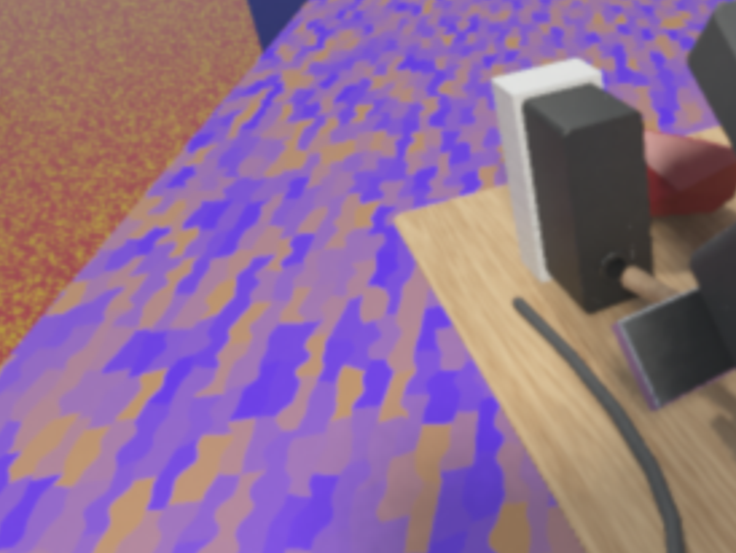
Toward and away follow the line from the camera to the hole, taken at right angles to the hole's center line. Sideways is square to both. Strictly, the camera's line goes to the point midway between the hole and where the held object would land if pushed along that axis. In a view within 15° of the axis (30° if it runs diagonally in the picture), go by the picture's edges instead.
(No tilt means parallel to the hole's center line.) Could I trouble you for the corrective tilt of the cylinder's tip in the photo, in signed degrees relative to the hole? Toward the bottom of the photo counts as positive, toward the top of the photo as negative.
-9°

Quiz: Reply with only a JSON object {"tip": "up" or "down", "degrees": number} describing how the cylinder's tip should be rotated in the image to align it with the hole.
{"tip": "up", "degrees": 9}

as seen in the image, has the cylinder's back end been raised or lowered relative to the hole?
it's been raised.
